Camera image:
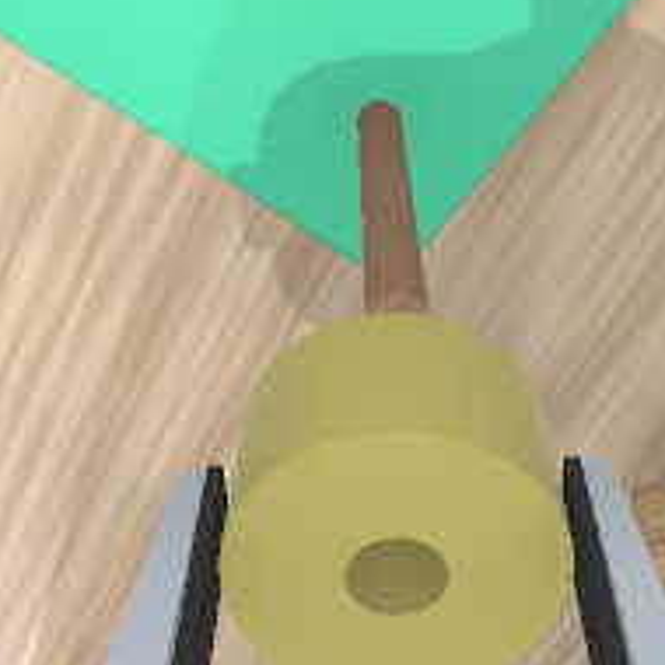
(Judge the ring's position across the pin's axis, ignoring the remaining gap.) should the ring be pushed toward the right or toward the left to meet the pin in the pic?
toward the right
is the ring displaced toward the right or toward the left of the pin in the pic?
toward the left
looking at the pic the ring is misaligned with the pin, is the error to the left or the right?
to the left
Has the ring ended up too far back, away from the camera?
No
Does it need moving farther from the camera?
Yes.
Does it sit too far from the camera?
No.
